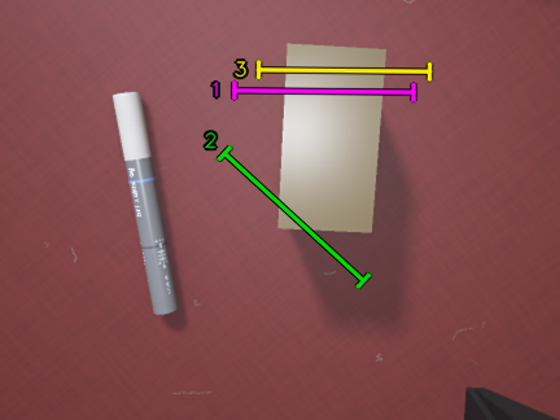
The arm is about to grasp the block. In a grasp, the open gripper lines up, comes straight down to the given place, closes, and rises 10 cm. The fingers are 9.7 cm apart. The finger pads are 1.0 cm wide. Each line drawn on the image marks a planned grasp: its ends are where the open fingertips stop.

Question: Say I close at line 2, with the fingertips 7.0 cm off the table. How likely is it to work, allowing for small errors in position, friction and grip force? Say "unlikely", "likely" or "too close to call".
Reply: unlikely
